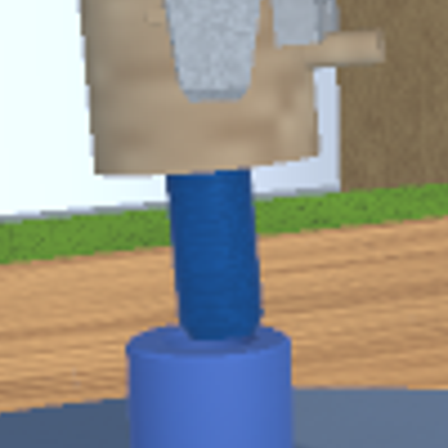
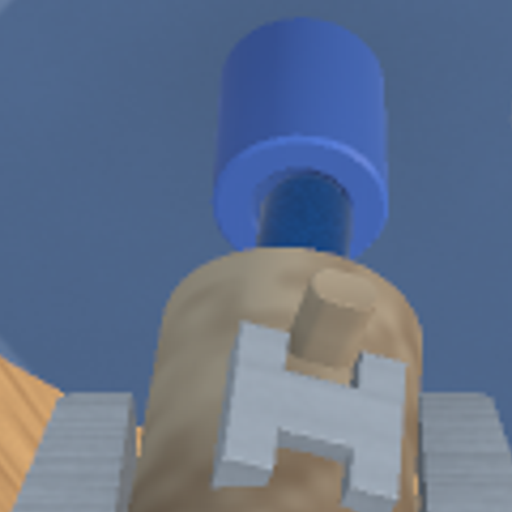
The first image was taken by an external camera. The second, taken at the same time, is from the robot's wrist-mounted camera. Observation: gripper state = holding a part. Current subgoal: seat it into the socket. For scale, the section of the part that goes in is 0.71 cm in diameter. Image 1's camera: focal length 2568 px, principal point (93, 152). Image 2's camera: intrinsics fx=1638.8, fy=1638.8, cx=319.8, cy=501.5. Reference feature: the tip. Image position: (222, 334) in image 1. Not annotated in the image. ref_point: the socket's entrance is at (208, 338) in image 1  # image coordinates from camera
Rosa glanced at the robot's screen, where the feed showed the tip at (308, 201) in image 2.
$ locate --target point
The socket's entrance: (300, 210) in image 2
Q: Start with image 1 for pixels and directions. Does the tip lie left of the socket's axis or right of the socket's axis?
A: Right

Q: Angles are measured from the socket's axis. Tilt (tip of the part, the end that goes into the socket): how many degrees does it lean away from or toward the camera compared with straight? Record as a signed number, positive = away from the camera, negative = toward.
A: -4.2°

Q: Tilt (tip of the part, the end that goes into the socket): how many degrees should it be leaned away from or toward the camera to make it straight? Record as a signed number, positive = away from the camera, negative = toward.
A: 4.2°

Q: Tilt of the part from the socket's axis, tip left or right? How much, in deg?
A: 3.3° right

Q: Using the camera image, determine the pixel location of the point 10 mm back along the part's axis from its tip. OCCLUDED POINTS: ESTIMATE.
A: (211, 214)

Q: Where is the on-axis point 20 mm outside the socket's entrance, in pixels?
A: (200, 99)

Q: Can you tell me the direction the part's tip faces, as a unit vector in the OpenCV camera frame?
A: [0.09, 0.99, 0.07]

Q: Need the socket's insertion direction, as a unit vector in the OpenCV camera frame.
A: [0.04, 0.99, 0.14]

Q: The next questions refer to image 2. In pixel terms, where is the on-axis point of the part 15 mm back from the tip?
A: (291, 348)

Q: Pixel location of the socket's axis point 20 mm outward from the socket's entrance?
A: (298, 399)

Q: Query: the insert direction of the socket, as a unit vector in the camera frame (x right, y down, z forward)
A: [0.00, -0.77, 0.64]

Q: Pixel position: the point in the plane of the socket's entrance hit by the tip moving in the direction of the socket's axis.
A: (308, 198)

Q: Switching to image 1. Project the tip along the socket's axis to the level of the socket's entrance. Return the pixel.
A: (222, 339)

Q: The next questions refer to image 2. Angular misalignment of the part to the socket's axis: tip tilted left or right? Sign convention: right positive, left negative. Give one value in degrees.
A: 4.4

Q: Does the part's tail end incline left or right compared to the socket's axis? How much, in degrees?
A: 4.4° left
